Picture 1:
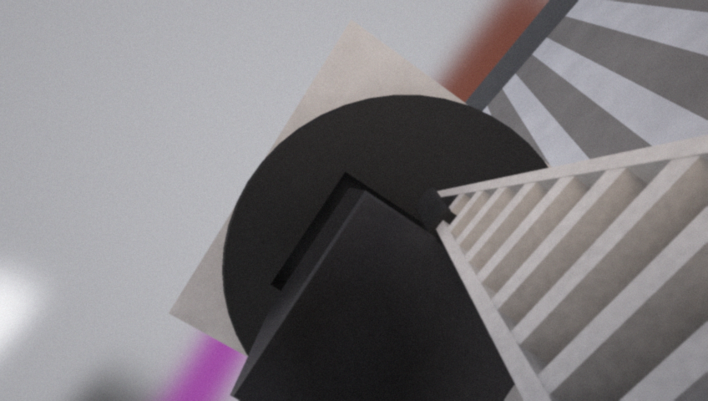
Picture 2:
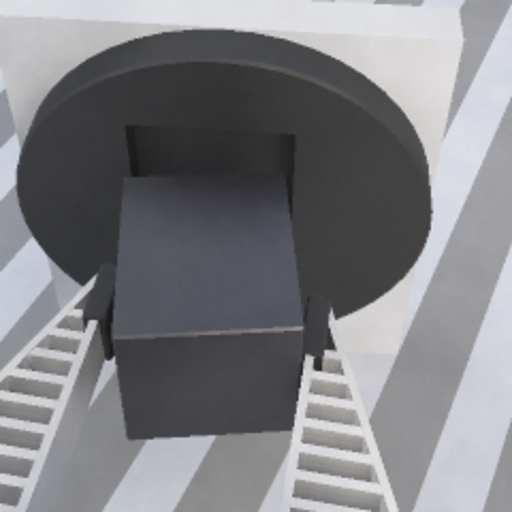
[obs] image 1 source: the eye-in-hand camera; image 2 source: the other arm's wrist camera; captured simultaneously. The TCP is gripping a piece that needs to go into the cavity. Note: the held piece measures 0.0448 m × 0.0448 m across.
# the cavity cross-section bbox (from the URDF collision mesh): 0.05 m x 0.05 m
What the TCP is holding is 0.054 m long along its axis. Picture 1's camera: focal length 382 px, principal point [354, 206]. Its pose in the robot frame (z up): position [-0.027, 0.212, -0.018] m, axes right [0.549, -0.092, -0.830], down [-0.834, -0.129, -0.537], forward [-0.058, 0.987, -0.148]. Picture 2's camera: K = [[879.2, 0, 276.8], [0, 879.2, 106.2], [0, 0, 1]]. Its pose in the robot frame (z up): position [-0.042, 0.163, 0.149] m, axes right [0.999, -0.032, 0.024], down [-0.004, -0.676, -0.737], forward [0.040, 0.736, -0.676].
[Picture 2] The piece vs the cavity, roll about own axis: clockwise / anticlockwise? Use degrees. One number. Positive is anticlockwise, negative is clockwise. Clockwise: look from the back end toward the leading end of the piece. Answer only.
0
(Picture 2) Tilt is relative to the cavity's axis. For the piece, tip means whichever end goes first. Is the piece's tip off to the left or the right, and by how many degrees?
The left, 7°
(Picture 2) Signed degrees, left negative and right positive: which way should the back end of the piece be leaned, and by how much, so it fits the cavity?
-7°
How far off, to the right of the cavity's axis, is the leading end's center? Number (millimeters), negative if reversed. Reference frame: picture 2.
0.1
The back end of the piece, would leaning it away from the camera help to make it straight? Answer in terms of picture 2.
Yes
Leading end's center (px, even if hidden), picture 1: [368, 282]
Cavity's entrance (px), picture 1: [364, 265]
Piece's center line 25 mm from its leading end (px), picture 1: [378, 307]
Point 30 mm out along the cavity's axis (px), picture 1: [371, 301]
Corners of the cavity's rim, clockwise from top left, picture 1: [345, 171], [458, 246], [381, 350], [270, 284]
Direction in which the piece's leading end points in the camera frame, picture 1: [-0.07, -0.06, 1.00]
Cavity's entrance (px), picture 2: [212, 187]
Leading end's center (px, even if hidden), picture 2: [206, 227]
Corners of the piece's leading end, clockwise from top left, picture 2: [126, 177], [282, 171], [277, 272], [137, 279]
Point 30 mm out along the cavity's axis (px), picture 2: [200, 265]
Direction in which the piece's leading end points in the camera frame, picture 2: [-0.08, -0.63, 0.77]
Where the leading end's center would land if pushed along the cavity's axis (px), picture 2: [212, 187]
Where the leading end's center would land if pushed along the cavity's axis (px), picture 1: [364, 265]
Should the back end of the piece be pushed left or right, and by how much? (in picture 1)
Left, 3°
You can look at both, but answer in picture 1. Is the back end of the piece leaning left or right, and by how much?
Right, 3°
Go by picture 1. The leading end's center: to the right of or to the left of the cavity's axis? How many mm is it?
0.2 mm right
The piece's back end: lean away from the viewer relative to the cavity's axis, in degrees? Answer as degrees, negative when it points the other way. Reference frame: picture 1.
-8
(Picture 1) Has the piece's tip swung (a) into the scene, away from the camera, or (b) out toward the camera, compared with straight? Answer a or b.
a
